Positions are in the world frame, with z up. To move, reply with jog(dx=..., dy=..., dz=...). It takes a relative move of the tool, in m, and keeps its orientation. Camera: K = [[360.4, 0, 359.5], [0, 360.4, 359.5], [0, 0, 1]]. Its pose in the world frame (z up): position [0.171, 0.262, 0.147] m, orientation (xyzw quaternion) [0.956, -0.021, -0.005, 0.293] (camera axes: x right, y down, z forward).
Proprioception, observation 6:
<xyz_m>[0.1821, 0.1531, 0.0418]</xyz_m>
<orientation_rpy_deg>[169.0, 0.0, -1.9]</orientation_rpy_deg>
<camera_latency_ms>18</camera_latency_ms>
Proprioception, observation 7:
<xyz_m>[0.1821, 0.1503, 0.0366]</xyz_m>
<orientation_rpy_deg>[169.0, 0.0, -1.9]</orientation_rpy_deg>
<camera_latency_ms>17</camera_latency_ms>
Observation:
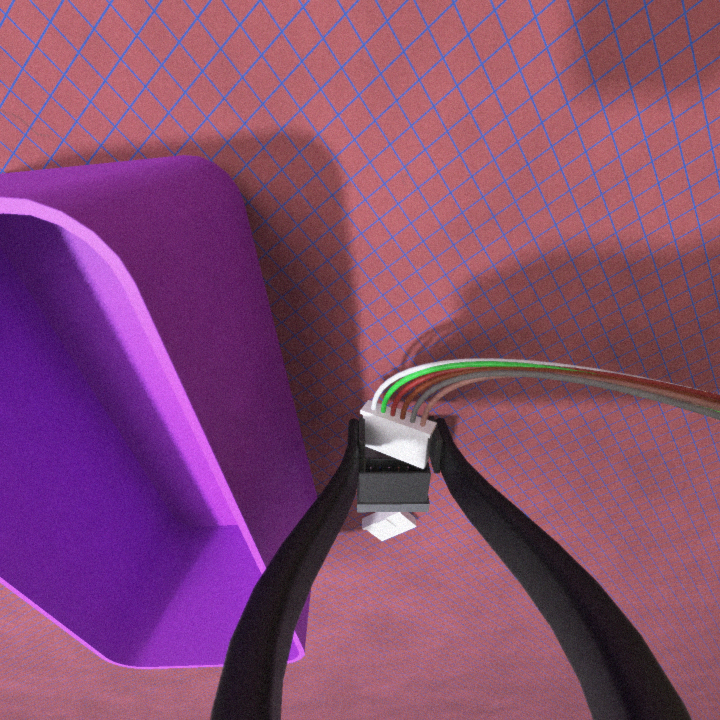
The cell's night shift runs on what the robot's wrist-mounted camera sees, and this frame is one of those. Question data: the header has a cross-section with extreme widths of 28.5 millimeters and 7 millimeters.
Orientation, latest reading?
[169.0, 0.0, -1.9]
